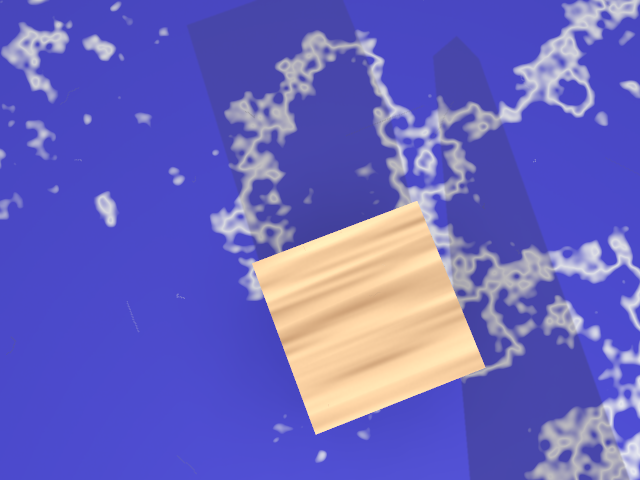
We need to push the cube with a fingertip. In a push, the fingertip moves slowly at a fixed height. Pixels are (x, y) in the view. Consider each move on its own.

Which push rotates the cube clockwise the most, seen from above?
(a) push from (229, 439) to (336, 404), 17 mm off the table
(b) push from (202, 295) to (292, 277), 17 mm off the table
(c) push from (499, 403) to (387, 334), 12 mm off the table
(b)

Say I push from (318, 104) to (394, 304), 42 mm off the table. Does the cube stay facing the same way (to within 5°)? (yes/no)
no

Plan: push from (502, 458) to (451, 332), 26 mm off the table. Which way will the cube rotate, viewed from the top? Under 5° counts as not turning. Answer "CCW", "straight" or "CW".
CCW
